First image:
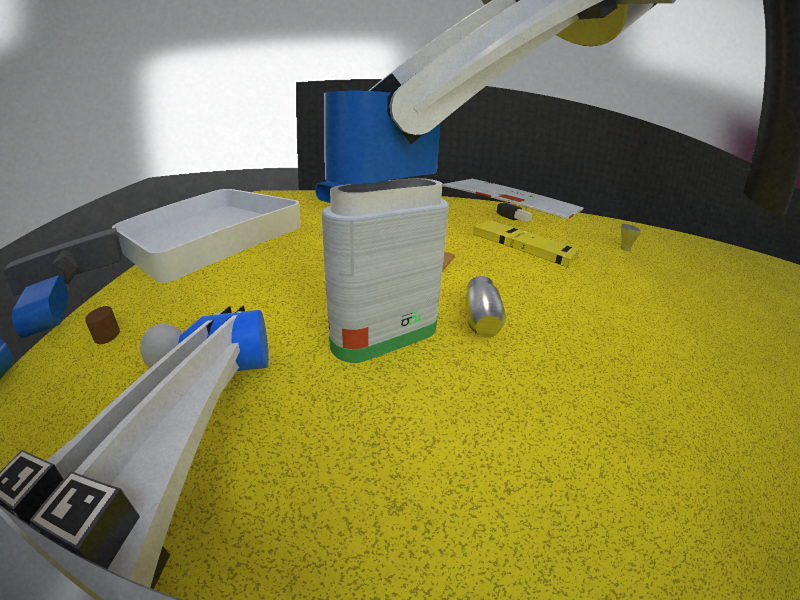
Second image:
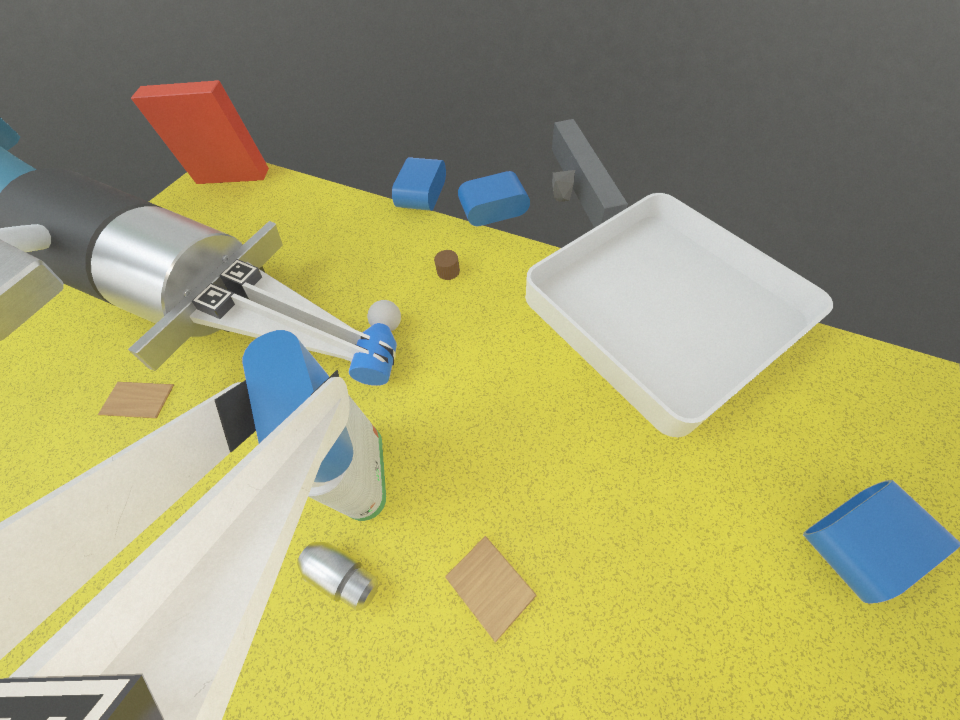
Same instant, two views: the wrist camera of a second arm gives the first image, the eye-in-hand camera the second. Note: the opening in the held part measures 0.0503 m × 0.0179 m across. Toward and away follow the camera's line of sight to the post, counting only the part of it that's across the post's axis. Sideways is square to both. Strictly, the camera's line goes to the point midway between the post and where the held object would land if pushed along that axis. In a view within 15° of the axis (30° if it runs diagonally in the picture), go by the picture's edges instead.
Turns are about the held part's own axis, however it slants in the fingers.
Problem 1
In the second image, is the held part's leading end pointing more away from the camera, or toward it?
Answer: away
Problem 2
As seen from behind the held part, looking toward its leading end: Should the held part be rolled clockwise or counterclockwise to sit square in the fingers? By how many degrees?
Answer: 24° clockwise
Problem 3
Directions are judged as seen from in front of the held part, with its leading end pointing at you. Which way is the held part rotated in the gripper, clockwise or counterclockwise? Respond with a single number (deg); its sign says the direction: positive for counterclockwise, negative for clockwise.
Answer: -24
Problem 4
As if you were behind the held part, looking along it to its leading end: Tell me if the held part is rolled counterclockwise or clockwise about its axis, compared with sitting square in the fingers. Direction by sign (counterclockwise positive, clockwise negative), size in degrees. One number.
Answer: 24
